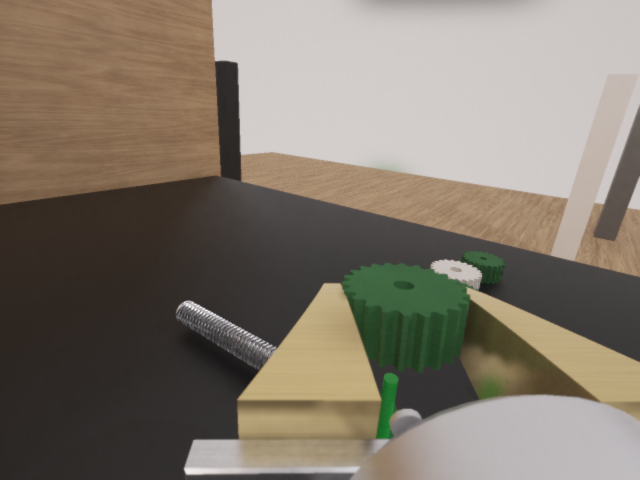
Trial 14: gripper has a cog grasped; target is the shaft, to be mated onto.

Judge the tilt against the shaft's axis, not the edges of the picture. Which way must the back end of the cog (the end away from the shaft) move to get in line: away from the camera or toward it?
Toward it
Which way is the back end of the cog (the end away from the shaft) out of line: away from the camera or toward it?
Away from the camera
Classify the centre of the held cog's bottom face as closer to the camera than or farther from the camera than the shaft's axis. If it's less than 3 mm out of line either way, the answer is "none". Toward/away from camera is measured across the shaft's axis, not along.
none
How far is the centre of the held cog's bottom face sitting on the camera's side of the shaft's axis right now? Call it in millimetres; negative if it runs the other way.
+1.2
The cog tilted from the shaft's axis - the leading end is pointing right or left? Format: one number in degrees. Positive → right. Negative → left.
+2.8
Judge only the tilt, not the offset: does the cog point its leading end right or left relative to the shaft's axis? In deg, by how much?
2.8 degrees right
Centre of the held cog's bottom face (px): x=399, y=333
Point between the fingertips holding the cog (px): x=392, y=301
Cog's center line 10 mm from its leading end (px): x=401, y=306
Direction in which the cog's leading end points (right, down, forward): [-0.02, 0.95, 0.30]
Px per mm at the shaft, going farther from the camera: 1.9
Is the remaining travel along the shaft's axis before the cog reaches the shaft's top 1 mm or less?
No
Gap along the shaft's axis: 20.3 mm
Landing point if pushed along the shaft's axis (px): x=391, y=380
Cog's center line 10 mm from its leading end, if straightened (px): x=403, y=307
